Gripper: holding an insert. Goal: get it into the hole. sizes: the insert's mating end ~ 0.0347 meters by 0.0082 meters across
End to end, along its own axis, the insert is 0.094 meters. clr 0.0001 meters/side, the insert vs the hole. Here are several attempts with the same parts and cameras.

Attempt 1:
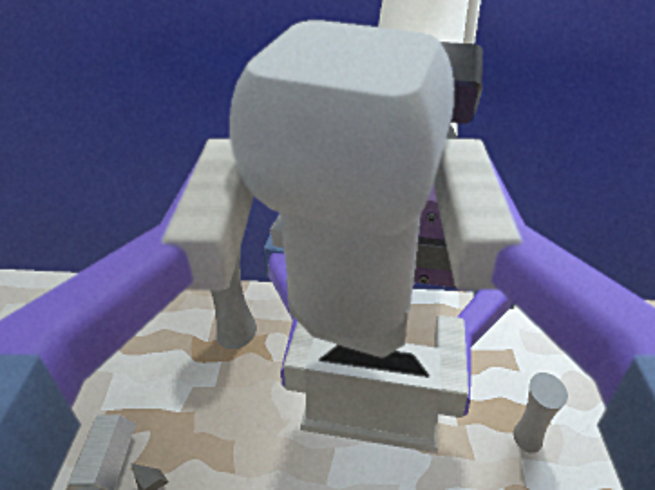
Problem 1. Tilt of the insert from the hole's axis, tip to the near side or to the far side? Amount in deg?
far side, 9 degrees
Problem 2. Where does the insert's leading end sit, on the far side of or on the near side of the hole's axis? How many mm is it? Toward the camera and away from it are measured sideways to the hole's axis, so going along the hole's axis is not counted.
near side, 3.1 mm
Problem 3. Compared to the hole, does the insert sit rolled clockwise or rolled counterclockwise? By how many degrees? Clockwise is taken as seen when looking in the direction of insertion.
clockwise, 9 degrees
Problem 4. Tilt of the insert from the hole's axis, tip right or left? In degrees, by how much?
right, 1 degree
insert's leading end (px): (349, 339)
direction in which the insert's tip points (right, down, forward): [-0.01, 0.84, 0.55]

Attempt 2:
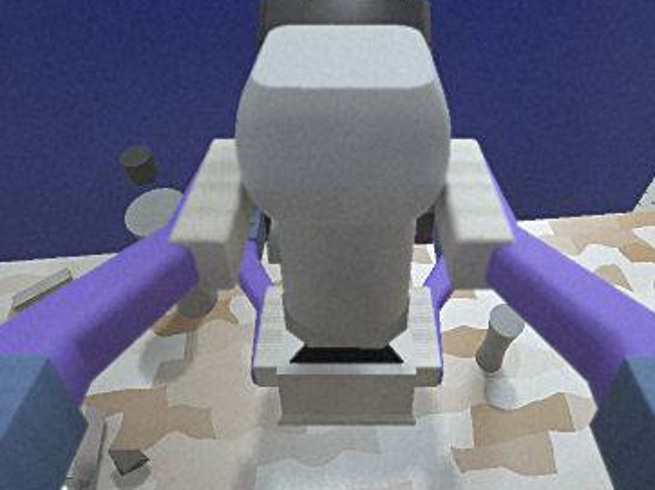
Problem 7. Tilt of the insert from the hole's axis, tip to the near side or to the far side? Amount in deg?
0 degrees
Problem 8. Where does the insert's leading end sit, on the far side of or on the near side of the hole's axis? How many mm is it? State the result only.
0.0 mm
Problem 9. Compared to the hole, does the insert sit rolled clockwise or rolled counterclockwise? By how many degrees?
0 degrees
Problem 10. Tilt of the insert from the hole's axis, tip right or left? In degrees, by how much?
0 degrees
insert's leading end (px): (346, 339)
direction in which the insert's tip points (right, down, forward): [-0.01, 0.84, 0.55]

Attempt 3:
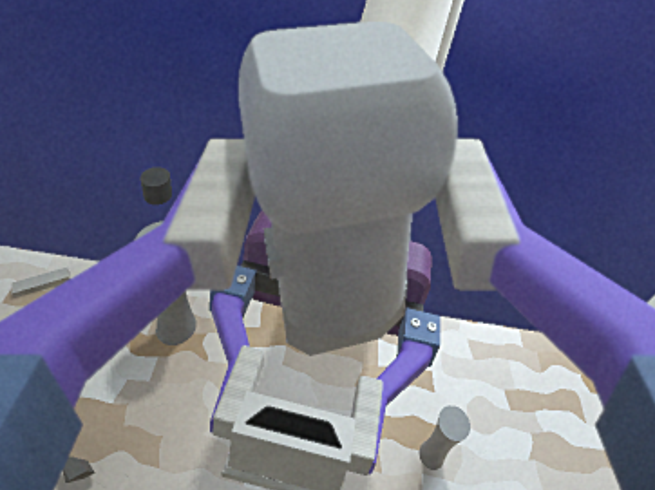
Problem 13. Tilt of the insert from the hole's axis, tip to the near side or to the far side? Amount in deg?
far side, 6 degrees
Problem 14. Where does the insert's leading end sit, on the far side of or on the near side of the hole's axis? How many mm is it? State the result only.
near side, 1.0 mm
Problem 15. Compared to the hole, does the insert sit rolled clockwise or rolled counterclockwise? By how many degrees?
counterclockwise, 24 degrees
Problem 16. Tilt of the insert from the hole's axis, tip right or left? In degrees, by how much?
right, 10 degrees
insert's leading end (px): (344, 339)
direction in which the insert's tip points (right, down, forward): [-0.01, 0.84, 0.55]

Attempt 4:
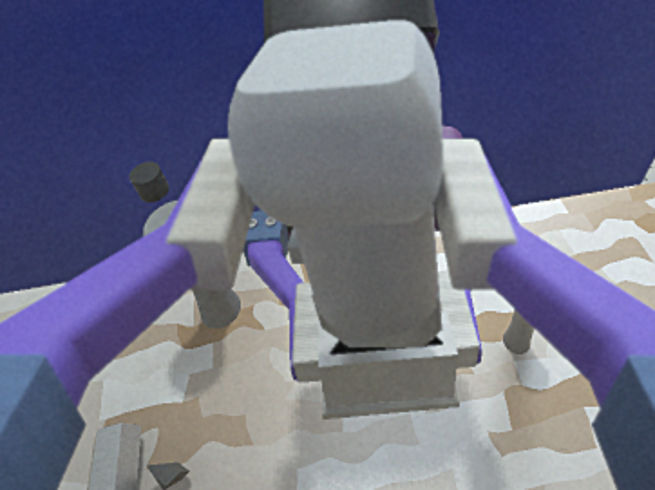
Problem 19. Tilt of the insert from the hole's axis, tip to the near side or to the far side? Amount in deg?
0 degrees
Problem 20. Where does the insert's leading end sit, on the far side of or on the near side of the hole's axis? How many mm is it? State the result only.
near side, 3.0 mm
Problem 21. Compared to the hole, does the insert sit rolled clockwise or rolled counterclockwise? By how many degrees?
clockwise, 10 degrees
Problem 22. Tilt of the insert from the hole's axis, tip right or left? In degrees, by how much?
right, 4 degrees
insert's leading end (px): (385, 339)
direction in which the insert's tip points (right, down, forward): [0.15, 0.83, 0.54]

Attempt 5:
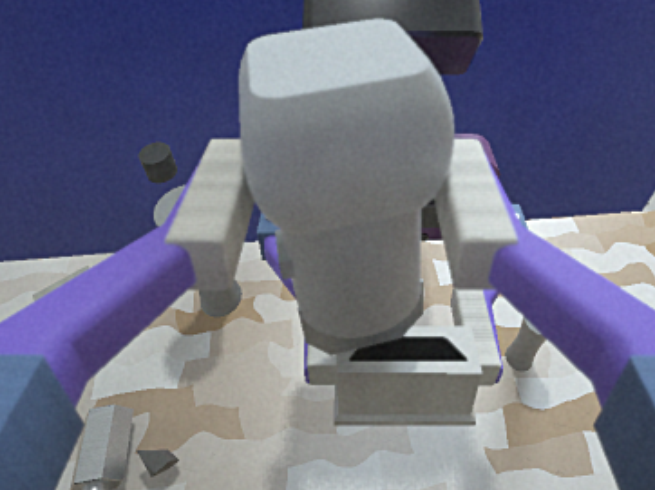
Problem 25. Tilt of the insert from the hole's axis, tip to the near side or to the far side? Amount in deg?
far side, 1 degree
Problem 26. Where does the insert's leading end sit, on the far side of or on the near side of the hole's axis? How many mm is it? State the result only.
far side, 1.2 mm
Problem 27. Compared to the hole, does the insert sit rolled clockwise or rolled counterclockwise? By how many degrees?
counterclockwise, 12 degrees
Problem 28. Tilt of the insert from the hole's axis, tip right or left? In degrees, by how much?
right, 5 degrees
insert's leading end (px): (364, 338)
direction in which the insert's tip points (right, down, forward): [0.08, 0.83, 0.55]

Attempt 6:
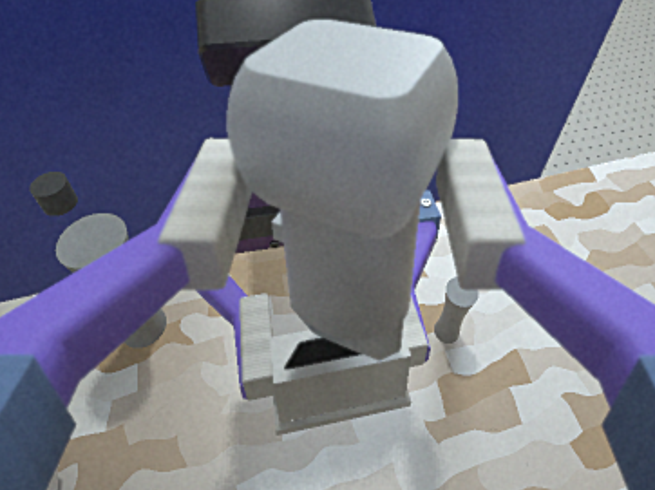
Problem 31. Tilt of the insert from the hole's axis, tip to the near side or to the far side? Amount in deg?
0 degrees
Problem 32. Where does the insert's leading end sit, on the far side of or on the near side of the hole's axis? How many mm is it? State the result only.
near side, 0.8 mm
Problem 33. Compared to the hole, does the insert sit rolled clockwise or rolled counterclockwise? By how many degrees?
clockwise, 36 degrees
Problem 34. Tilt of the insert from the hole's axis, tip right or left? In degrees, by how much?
0 degrees
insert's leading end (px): (348, 339)
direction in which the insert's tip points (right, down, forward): [-0.01, 0.84, 0.55]

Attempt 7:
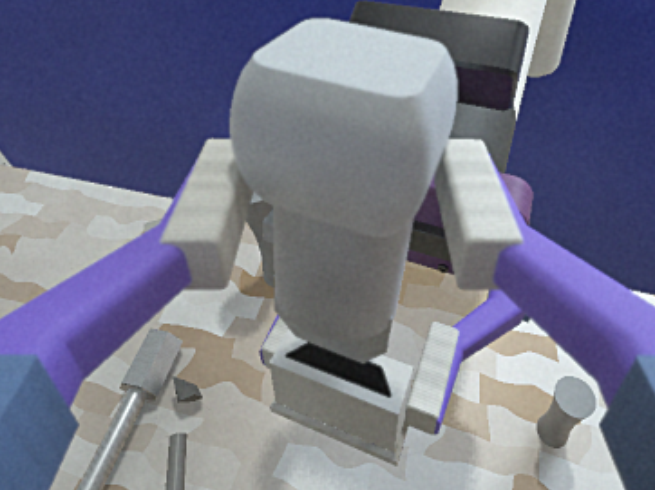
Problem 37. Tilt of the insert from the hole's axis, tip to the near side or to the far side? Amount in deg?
near side, 1 degree
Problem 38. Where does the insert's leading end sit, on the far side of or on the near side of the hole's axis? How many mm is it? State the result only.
far side, 2.4 mm
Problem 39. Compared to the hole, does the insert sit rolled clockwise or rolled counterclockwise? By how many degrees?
counterclockwise, 1 degree
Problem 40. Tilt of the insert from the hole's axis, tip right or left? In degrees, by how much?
left, 4 degrees
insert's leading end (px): (331, 342)
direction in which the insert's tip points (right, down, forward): [-0.08, 0.84, 0.53]

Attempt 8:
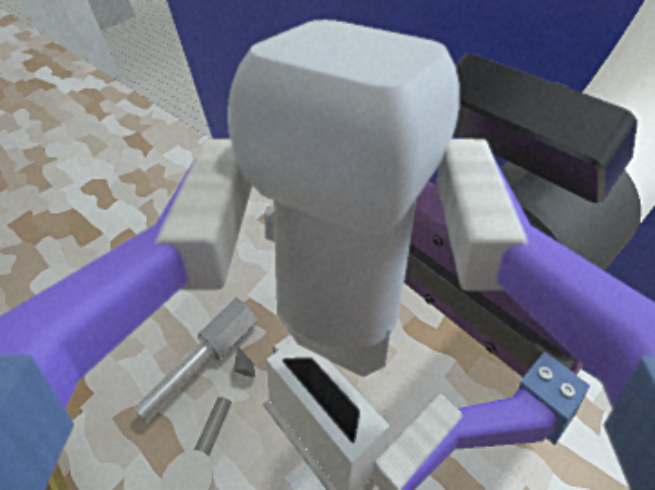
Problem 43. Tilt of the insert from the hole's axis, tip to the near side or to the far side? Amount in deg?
near side, 1 degree
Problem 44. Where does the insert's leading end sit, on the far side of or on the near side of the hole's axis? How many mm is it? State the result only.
far side, 0.3 mm
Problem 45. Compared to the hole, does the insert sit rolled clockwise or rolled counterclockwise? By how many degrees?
counterclockwise, 20 degrees
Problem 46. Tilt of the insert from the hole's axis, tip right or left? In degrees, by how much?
0 degrees
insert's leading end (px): (333, 353)
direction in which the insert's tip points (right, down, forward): [-0.06, 0.87, 0.48]
